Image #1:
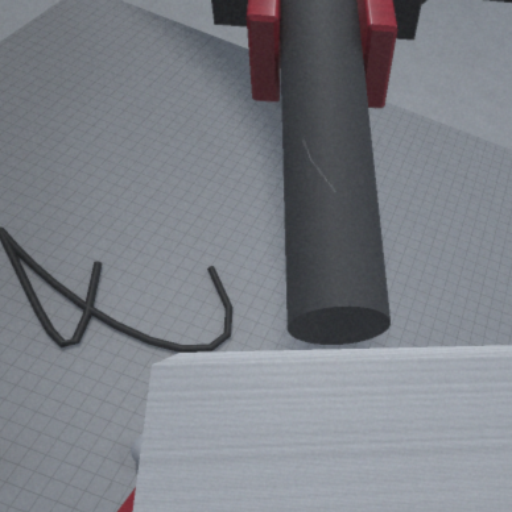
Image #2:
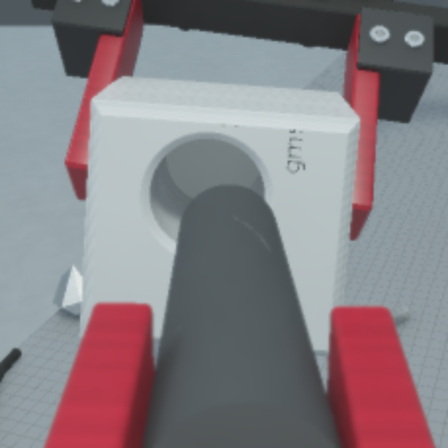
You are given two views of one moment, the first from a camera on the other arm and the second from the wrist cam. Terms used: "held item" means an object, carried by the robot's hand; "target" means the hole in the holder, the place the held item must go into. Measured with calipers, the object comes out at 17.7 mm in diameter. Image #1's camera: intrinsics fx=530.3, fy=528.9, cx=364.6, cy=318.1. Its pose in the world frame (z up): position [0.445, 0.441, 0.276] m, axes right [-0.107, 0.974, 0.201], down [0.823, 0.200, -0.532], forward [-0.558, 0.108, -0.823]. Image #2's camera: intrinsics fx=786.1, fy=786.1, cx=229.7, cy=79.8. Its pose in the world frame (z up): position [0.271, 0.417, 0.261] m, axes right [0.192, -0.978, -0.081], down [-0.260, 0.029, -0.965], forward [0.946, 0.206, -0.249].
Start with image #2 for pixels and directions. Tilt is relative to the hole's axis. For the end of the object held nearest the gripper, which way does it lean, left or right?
right

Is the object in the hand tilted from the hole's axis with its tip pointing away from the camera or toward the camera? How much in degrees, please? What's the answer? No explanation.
Away, 2 degrees

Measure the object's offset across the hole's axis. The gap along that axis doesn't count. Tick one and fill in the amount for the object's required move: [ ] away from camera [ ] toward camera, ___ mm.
Toward camera, 2.8 mm

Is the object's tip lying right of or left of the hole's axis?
Right

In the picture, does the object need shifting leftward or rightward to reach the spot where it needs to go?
It needs shifting leftward.

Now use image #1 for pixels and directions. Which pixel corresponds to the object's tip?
[339, 327]

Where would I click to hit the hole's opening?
[370, 382]

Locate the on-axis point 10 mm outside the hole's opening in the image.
[367, 324]

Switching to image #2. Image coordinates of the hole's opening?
[206, 197]

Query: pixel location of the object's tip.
[228, 233]

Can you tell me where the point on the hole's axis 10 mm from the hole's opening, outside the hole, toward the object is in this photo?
[204, 213]

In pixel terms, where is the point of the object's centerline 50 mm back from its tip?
[235, 355]

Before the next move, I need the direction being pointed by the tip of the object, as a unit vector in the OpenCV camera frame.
[-0.02, -0.09, 1.00]

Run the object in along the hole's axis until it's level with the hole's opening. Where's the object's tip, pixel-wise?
[229, 214]

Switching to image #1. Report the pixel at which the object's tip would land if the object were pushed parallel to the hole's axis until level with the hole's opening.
[341, 389]
